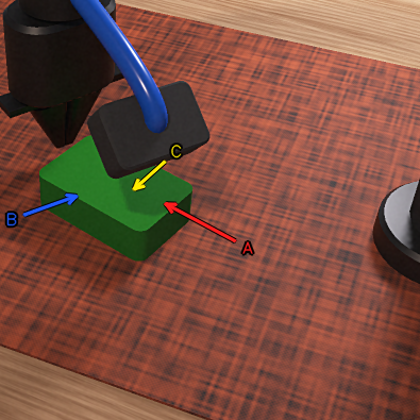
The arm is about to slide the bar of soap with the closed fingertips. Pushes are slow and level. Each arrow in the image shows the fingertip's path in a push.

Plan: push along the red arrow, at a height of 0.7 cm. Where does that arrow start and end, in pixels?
From (234, 240) to (166, 204)

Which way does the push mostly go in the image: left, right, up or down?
left

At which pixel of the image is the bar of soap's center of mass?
(114, 195)

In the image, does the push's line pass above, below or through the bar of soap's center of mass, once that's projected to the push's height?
Above it

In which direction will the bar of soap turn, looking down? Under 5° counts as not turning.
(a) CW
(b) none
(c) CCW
c
